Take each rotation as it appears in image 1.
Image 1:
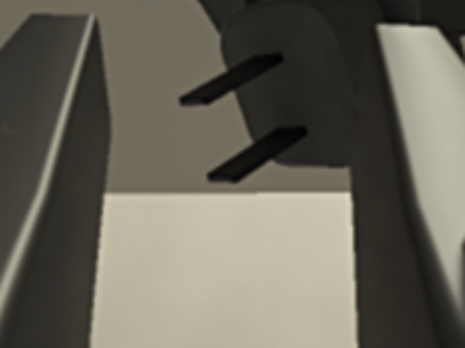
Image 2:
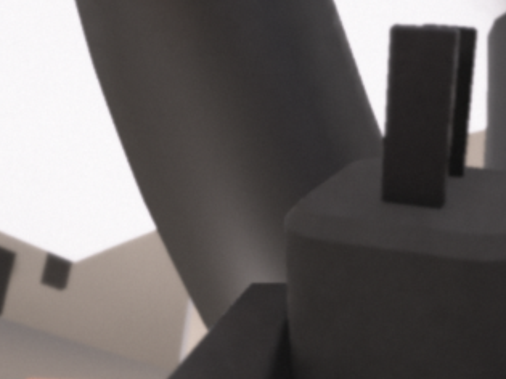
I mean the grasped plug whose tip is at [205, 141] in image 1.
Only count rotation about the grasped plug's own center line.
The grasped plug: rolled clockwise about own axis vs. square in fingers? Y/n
Yes
